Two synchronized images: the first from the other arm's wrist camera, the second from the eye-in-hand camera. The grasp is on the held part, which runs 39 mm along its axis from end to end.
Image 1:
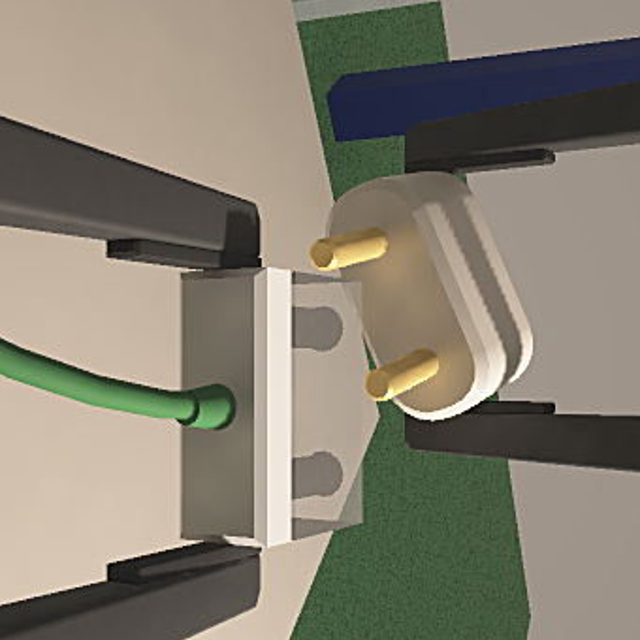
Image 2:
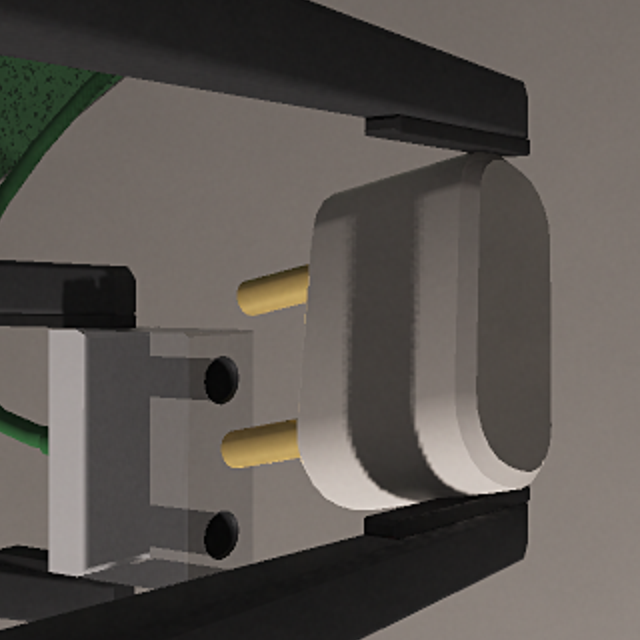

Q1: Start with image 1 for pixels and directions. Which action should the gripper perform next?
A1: Swing the held part's back end 12 degrees down in the image, pivoting on its tip. Twist it 20 degrees counterclockwise, as seen from its back end. Move the held part 11 mm down in the image and 2 mm away from the camera. Then slide it straight in.

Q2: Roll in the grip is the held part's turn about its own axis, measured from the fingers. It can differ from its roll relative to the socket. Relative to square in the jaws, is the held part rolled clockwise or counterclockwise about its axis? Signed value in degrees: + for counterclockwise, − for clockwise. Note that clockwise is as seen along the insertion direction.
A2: -20
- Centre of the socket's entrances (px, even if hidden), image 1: (322, 401)
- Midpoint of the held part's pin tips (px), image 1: (349, 320)
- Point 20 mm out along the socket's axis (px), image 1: (388, 398)
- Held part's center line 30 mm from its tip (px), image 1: (437, 288)
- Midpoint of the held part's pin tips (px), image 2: (239, 372)
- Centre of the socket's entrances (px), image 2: (221, 457)
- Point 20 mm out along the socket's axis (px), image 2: (352, 469)
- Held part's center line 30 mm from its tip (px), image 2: (445, 326)
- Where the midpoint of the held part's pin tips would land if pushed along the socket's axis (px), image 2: (212, 371)
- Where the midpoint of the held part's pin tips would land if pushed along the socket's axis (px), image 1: (334, 319)

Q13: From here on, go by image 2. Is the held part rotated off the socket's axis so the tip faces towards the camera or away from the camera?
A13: Away
